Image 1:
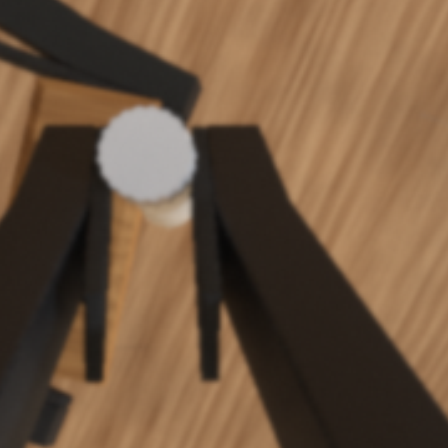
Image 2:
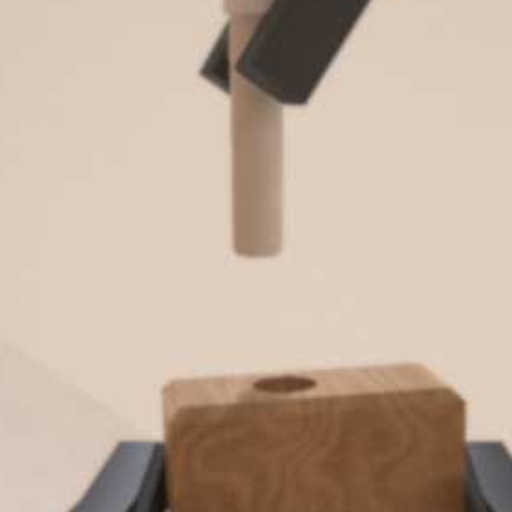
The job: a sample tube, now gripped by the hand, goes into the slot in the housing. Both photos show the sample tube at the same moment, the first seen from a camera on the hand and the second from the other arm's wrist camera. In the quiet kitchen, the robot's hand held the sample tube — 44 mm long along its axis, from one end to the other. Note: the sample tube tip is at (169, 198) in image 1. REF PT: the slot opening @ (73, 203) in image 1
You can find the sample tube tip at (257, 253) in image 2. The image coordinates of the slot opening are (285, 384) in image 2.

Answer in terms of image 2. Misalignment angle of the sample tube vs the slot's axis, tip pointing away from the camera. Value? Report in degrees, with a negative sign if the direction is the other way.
3.8
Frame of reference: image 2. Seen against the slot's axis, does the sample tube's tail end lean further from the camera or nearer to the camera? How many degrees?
nearer, 3.8 deg
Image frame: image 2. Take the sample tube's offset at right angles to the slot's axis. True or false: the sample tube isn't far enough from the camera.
False
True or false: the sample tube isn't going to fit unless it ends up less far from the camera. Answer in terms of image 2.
True
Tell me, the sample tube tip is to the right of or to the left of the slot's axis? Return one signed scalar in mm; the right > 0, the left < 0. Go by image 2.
-3.6
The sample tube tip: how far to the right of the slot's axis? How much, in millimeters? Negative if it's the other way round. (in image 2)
-3.6
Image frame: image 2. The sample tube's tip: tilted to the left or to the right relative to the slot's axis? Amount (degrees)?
left, 1.7 deg
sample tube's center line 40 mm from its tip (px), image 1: (147, 157)
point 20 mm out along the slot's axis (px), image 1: (66, 186)
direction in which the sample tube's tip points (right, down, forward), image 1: [0.07, 0.25, 0.97]
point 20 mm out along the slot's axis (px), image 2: (281, 251)
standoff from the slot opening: 18.0 mm
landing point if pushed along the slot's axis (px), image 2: (261, 363)
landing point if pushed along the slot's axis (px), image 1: (167, 212)
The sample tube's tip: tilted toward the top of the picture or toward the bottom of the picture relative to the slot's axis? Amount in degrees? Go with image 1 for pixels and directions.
up, 0.3 deg
